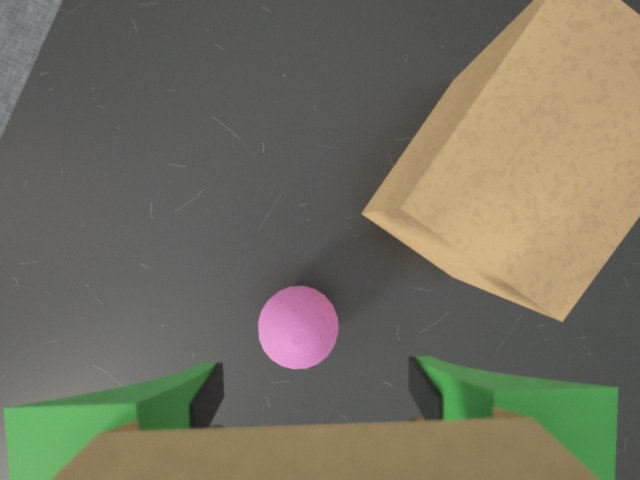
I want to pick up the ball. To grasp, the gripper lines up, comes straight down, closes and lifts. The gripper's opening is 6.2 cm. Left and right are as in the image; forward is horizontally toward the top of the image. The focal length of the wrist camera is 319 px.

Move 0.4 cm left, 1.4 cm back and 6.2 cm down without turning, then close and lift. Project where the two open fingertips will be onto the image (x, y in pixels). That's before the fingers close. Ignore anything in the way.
[249, 346] and [365, 343]

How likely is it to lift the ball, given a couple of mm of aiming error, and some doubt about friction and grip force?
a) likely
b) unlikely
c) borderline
c

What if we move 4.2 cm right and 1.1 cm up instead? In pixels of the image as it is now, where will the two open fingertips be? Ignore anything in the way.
[354, 396] and [556, 389]

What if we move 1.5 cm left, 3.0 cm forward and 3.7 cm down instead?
[211, 272] and [350, 269]

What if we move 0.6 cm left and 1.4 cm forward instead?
[204, 339] and [390, 333]

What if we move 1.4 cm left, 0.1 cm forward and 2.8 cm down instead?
[209, 344] and [355, 340]

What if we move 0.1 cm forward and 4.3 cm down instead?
[249, 330] and [381, 327]

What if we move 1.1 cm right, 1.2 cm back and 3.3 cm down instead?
[269, 368] and [409, 364]

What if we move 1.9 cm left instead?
[167, 379] and [352, 373]
